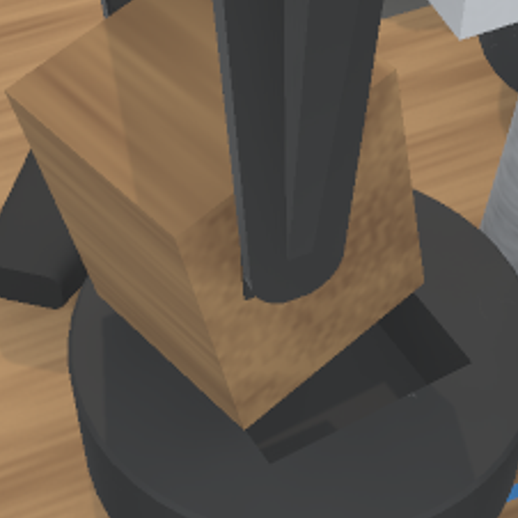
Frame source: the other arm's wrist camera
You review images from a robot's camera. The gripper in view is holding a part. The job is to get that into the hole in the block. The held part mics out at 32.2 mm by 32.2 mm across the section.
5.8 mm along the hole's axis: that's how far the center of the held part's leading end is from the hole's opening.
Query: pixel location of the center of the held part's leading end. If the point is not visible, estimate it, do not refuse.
[258, 288]
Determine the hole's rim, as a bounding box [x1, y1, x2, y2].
[150, 210, 472, 464]
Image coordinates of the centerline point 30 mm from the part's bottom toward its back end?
[213, 135]
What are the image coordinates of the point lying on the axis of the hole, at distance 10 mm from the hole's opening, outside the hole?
[311, 283]
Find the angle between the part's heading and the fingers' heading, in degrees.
10.2°
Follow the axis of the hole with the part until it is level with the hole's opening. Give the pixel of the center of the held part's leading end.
[258, 315]
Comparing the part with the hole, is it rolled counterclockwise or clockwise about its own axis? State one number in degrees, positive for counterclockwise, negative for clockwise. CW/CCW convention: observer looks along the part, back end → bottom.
9.3
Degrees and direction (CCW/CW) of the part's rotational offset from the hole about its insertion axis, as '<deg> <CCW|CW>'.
9.3 CCW
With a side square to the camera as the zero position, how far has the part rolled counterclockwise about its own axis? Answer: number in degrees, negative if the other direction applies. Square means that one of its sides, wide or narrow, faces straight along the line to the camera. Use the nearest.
27.1
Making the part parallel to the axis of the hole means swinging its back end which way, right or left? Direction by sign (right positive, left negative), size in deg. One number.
9.9
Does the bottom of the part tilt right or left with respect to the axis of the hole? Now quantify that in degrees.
Right, 9.9°
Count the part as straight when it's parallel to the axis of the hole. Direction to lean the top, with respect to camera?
Away from the camera.
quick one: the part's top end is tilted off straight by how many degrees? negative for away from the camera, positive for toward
+2.4°
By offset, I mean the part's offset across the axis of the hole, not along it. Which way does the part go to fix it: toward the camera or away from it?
Toward the camera, 2.4 mm.
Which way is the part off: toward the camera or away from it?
Away from the camera, 2.4 mm.
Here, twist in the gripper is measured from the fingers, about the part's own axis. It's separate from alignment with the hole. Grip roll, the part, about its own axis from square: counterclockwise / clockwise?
Counterclockwise
